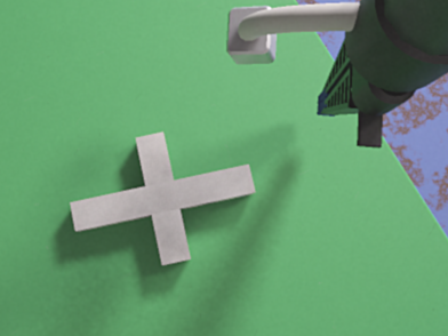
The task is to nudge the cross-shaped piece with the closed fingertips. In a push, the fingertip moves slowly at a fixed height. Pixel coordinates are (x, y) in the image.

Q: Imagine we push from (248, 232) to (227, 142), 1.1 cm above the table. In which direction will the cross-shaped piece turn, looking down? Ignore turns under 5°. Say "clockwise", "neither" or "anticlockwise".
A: anticlockwise
